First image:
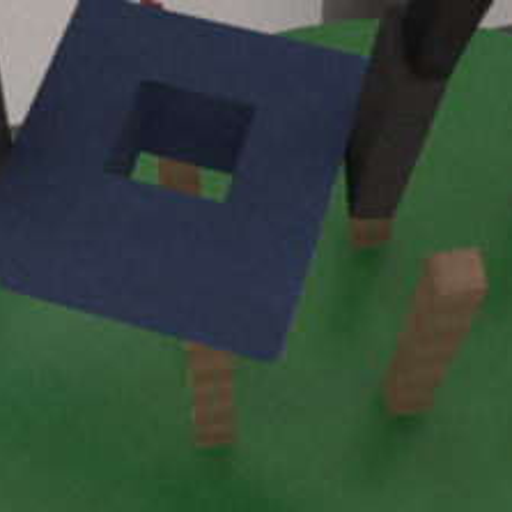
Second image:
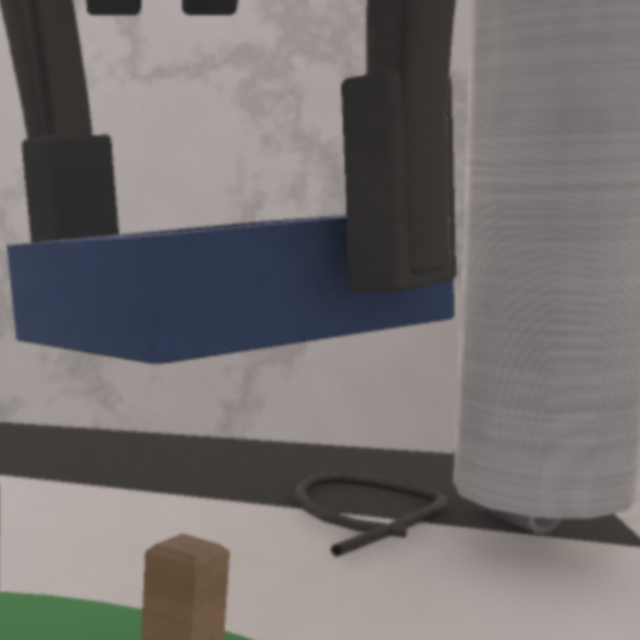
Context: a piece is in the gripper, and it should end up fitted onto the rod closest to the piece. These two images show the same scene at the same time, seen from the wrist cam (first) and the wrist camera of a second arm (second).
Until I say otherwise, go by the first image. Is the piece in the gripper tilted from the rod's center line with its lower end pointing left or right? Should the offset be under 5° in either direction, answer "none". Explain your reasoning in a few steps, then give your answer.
Lower end at [176, 208]
10 mm back along its center line: [180, 156]
If it were straight, that would be at [171, 160]
The difference has a component of 8.7 px right
At about 7.51 px/mm, that's 8.7 / 7.51 = 1.2 mm
Its top leans asin(1.2 / 10) = 7° that way, so its lower end points left
Answer: left
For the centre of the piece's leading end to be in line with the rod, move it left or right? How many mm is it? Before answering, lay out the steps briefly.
Lower end at [176, 208], rod at [205, 312]
Gap along the axis ≈ 29.8 mm
Pushed straight on, it lands at [188, 314]
Its miss has a component of 17.7 px left
Scale that way ≈ 5.66 px/mm
Offset = 17.7 / 5.66 = 3.1 mm
Answer: right, 3.1 mm
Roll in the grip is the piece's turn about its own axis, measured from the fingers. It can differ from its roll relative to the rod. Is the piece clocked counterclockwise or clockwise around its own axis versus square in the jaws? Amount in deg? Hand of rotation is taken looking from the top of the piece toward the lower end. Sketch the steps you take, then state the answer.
Across its lower end, its midline runs from [42, 173] to [316, 244]
Square in the fingers, that would run from [33, 208] to [320, 207]
So it's rolled about 18° clockwise
Answer: clockwise, 18°
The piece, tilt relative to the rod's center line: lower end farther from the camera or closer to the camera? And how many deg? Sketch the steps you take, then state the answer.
If it were straight, the piece would be seen about 37° from end-on
It's seen about 40° from end-on
Its top leans 40 - 37 = 3° farther from the camera, so its lower end points closer to the camera
Answer: closer, 3°
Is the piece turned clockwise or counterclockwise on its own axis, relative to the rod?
clockwise
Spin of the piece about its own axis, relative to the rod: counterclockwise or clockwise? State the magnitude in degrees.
clockwise, 25°
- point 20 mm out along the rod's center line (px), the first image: [201, 245]
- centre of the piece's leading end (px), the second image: [220, 330]
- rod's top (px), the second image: [188, 544]
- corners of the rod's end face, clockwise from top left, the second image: [155, 543], [182, 533], [220, 544], [194, 555]
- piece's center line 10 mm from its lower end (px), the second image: [214, 251]
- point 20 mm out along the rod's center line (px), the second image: [196, 400]
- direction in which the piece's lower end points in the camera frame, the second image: [0.09, 0.98, 0.18]
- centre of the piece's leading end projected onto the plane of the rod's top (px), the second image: [206, 550]
